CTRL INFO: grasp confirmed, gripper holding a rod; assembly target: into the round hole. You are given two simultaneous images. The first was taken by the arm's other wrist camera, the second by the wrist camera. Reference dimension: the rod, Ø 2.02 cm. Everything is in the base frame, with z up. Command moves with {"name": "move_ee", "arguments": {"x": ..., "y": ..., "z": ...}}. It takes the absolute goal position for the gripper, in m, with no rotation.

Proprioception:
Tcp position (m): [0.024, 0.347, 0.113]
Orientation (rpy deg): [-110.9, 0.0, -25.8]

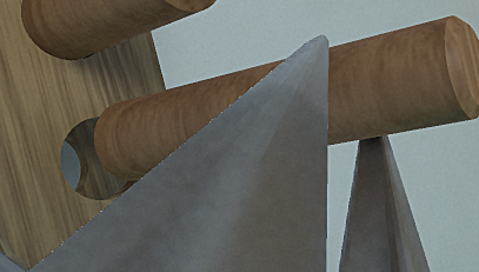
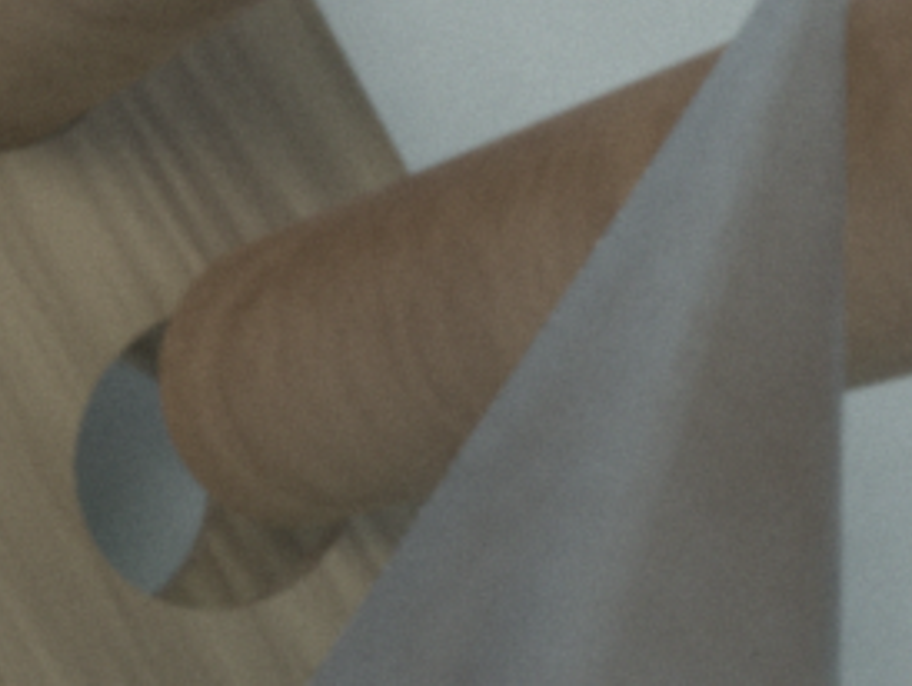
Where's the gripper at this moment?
[0.024, 0.347, 0.113]
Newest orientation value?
[-110.9, 0.0, -25.8]
